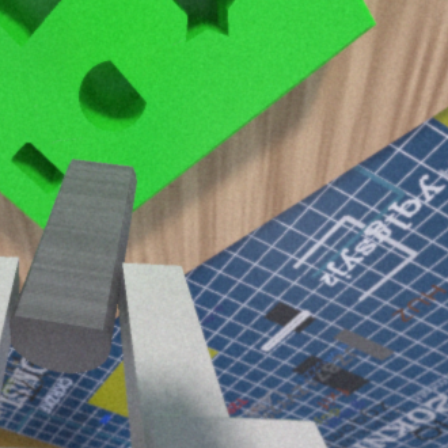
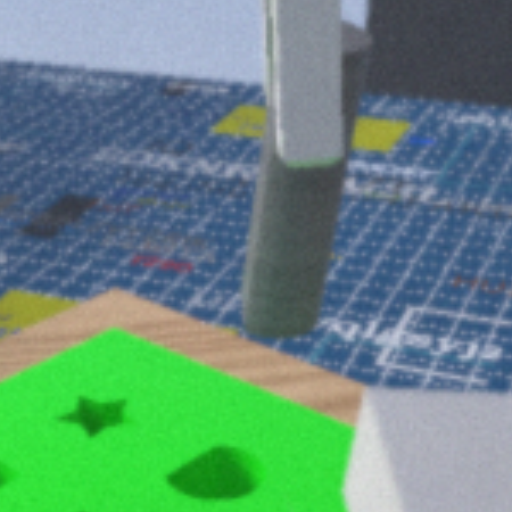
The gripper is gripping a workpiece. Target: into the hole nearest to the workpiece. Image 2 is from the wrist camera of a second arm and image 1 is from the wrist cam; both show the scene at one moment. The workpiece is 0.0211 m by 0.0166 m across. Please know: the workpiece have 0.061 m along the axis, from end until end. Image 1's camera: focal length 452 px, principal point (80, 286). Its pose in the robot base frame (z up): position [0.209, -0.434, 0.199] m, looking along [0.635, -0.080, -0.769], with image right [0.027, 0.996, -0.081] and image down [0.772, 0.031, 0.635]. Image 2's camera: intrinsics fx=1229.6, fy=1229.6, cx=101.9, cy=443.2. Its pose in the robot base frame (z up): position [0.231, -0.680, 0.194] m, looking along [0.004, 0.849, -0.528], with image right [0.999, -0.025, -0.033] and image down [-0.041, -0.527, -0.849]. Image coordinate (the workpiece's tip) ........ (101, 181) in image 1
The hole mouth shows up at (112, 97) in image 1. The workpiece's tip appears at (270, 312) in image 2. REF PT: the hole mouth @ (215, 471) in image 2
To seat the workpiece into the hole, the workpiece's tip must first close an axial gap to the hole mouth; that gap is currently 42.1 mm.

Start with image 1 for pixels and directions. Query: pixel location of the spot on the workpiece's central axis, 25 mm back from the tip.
(87, 232)

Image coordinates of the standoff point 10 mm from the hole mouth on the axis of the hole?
(112, 106)

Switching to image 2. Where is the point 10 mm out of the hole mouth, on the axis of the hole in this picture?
(215, 435)

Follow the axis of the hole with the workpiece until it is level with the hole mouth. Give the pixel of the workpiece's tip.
(263, 474)

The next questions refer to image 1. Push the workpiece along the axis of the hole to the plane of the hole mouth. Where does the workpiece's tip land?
(106, 128)

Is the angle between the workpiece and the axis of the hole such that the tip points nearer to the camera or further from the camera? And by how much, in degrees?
5 degrees nearer

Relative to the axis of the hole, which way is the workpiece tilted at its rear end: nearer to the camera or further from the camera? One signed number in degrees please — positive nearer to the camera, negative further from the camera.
-5

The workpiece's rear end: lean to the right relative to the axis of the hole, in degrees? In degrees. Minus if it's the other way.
-5

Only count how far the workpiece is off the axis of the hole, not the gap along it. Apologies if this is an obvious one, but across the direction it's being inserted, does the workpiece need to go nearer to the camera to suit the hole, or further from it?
nearer

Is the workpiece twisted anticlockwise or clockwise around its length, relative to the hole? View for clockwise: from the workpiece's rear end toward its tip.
anticlockwise

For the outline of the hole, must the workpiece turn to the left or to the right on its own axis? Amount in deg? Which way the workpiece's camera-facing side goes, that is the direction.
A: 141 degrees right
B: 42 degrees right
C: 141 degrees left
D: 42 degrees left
B

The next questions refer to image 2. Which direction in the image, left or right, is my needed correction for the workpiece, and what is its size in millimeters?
Left, 11 mm
